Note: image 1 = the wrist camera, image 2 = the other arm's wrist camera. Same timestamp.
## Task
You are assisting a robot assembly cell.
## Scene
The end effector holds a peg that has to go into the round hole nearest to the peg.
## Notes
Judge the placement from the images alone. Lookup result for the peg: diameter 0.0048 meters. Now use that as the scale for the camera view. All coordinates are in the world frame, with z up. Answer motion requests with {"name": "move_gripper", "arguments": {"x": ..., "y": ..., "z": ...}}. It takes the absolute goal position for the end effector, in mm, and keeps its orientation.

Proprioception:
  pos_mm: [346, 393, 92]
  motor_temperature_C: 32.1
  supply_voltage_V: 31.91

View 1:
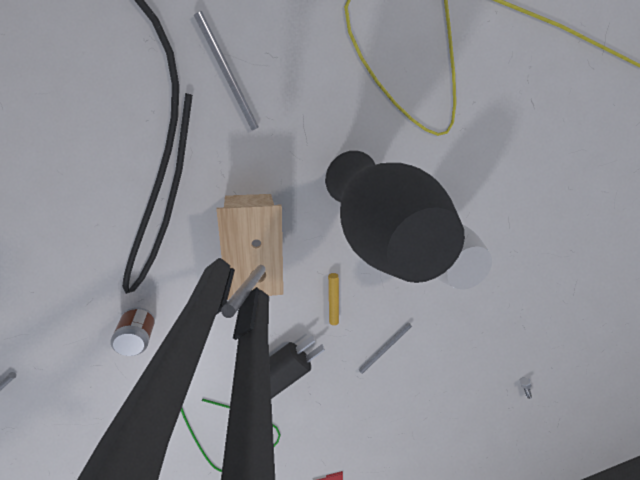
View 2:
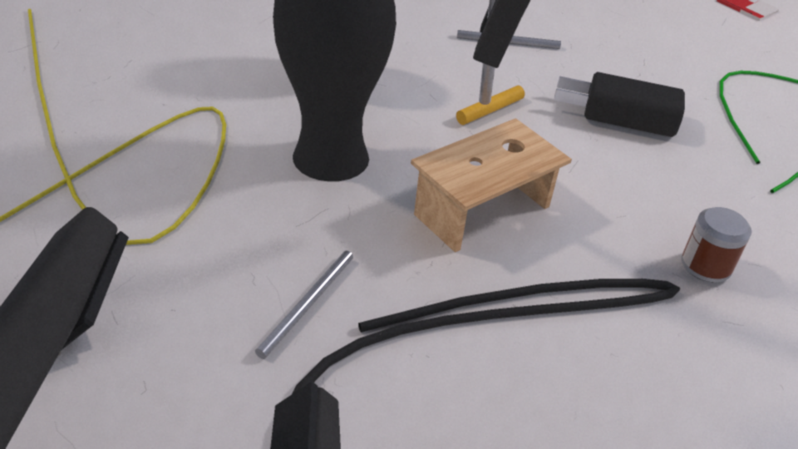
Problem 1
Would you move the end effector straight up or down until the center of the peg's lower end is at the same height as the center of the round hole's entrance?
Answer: {"name": "move_gripper", "arguments": {"x": 346, "y": 393, "z": 62}}

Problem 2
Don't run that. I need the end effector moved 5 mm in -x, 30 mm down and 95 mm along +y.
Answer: {"name": "move_gripper", "arguments": {"x": 341, "y": 488, "z": 62}}
